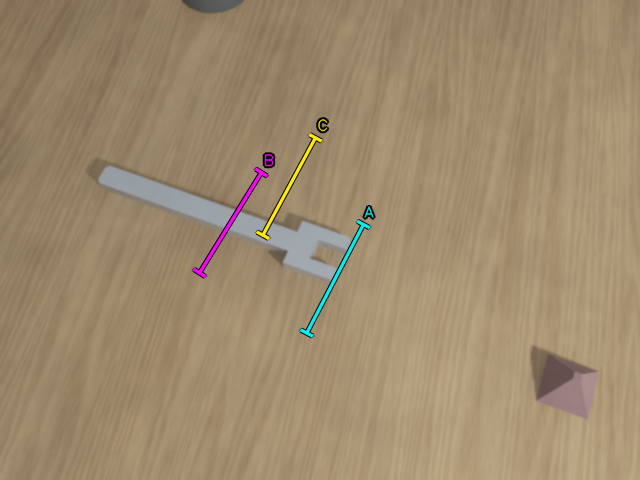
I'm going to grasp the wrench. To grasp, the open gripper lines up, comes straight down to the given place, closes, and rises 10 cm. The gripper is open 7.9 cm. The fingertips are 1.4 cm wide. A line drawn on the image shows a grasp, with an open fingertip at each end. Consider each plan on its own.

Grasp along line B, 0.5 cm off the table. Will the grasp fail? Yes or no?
No

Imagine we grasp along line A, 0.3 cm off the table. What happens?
It's held firmly, and lifts cleanly.
